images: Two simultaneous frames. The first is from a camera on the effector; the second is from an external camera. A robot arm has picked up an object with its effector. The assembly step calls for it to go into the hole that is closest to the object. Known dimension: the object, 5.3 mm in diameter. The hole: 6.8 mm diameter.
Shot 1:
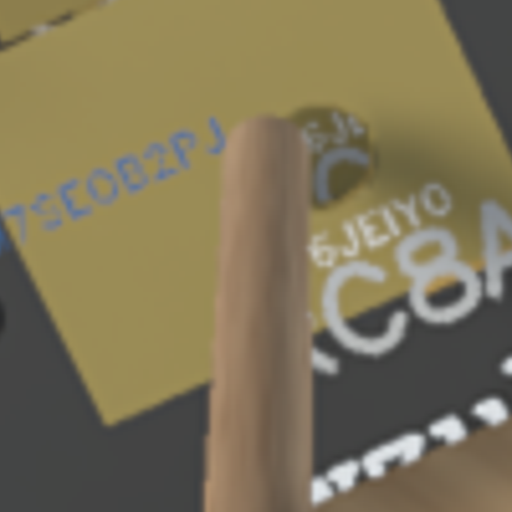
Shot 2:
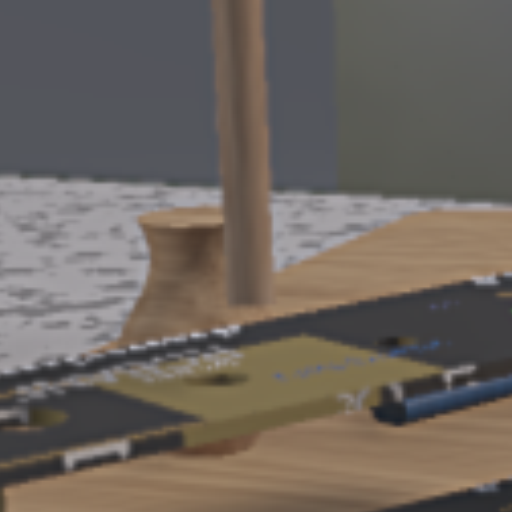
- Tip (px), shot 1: [266, 154]
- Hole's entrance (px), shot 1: [321, 159]
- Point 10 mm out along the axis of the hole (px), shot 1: [324, 204]
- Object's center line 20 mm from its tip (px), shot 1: [263, 300]
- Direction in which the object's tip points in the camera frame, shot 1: [0.01, -0.31, 0.95]
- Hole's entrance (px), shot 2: [216, 378]
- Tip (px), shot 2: [251, 305]
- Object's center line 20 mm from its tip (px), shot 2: [242, 120]
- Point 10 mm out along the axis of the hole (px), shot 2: [213, 290]
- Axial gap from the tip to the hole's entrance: 8.6 mm
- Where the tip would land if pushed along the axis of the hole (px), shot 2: [253, 381]
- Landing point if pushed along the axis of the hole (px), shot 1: [265, 118]
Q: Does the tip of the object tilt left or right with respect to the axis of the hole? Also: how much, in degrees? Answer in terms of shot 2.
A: 0.9° right
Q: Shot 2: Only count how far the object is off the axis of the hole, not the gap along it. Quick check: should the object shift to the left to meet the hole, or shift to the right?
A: It should shift to the left.
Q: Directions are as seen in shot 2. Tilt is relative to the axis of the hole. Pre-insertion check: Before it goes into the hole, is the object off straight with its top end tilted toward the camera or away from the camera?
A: Its top end is tilted 8.1° away from the camera.
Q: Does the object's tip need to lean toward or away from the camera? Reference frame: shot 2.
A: It needs to lean away from the camera.
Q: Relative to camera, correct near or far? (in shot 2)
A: Far
